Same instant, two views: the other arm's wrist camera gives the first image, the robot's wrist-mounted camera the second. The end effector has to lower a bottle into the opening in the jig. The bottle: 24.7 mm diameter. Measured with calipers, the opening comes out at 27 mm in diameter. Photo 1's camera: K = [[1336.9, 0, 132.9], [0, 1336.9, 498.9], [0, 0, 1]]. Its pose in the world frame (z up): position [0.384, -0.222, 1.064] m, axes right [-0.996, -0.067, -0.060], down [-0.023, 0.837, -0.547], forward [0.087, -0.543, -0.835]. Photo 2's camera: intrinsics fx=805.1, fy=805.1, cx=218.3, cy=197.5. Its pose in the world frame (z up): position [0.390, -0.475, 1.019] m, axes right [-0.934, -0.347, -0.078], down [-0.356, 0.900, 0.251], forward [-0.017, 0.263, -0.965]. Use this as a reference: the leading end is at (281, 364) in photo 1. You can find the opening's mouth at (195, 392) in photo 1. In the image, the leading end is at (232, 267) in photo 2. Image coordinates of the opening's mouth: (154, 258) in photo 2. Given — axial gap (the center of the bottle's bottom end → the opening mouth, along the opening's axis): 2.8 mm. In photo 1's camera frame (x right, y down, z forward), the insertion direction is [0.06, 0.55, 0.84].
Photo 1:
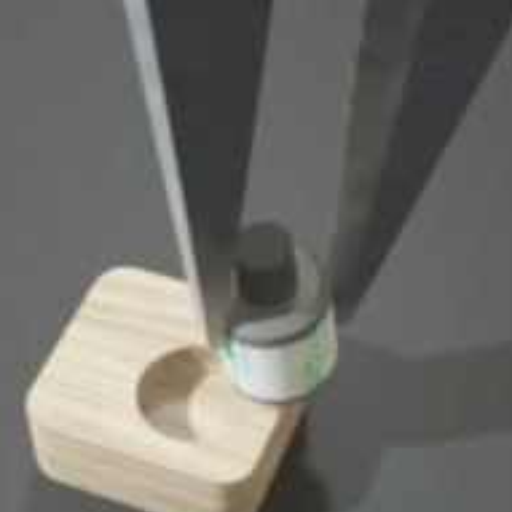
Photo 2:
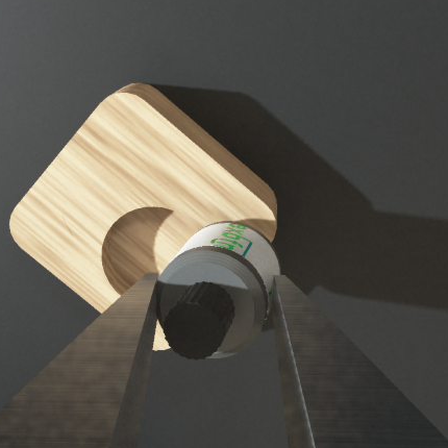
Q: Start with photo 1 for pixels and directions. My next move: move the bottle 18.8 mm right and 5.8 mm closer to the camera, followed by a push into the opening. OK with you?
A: No. That move goes the wrong way. Swing the bottle's tail end 8 degrees right and 2 degrees farther from the camera, pivoting on its leading end. Shift the bottle 18.8 mm left and 5.8 mm closer to the camera. Then slide it straight in.
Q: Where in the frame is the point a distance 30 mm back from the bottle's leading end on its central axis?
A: (266, 276)
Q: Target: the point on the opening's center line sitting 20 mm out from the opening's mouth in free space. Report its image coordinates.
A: (193, 334)
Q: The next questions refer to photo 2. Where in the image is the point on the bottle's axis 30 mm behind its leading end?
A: (203, 313)
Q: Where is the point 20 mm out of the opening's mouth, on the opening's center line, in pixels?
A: (140, 287)
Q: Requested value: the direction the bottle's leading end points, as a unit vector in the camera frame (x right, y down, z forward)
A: [0.21, -0.24, 0.95]
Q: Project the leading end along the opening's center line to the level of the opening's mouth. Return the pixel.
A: (233, 263)
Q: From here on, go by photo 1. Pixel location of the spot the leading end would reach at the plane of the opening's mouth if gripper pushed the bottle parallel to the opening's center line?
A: (281, 372)
